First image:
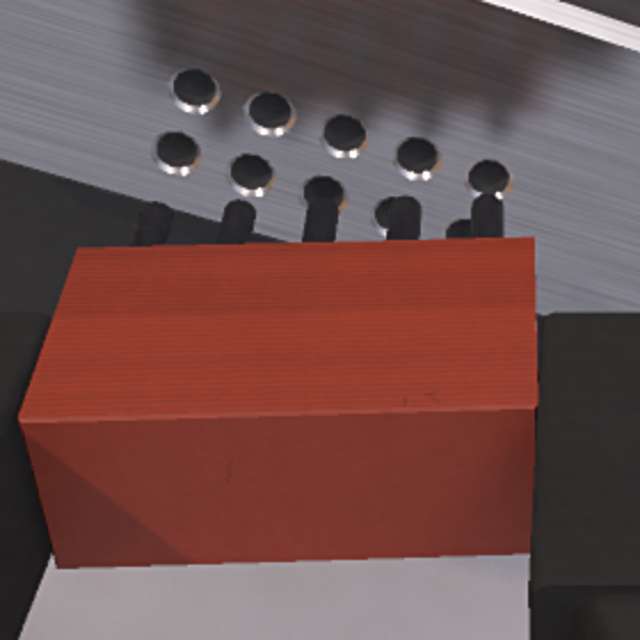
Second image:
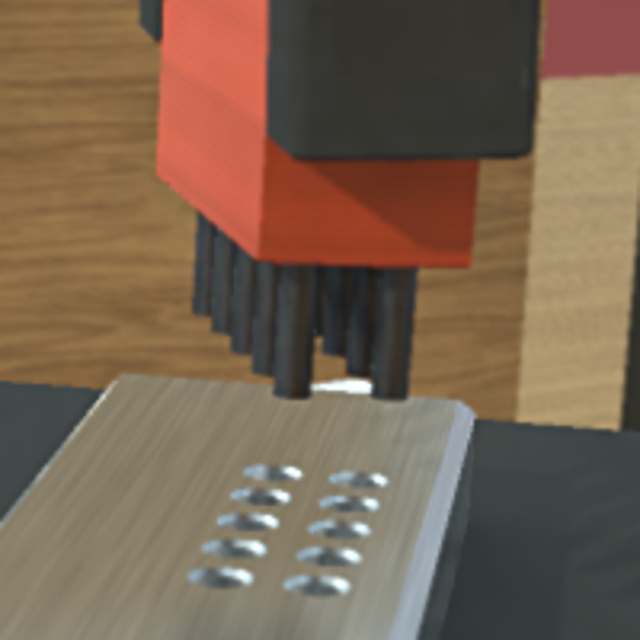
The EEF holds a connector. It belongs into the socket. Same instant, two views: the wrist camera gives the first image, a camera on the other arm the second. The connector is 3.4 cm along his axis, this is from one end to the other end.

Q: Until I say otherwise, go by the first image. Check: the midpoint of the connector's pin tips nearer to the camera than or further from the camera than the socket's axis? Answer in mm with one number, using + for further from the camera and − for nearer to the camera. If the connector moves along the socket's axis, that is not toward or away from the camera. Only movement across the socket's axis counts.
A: -1
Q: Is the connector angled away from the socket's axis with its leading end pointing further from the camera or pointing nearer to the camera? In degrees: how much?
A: Nearer, 1°
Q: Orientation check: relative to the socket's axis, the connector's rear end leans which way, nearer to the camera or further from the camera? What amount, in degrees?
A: Further, 1°
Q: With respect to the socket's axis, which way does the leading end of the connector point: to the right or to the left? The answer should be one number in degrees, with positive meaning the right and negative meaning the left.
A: -2
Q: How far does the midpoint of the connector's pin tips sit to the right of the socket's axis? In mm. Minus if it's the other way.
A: 1
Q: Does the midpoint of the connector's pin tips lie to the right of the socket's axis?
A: Yes
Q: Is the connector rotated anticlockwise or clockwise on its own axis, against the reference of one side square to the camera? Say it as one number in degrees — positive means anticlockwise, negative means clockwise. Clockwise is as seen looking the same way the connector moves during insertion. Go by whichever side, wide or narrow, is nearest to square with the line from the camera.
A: 12
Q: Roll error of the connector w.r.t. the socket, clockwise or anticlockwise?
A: Anticlockwise
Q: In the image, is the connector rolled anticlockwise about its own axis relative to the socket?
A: Yes
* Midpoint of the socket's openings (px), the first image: (333, 166)
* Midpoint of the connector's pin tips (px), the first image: (326, 243)
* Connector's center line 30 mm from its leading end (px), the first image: (295, 453)
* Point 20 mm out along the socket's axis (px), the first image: (311, 276)
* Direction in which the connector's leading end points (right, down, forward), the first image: [-0.04, -0.57, 0.82]
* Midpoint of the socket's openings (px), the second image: (293, 525)
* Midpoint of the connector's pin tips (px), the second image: (294, 352)
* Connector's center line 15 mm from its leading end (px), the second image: (305, 174)
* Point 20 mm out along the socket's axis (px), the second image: (303, 297)
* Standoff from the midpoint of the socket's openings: 15 mm
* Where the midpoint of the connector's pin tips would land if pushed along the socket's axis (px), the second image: (287, 522)
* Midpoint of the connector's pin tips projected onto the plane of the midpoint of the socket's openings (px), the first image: (342, 163)
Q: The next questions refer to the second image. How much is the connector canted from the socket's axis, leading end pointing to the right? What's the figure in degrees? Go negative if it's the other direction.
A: -1
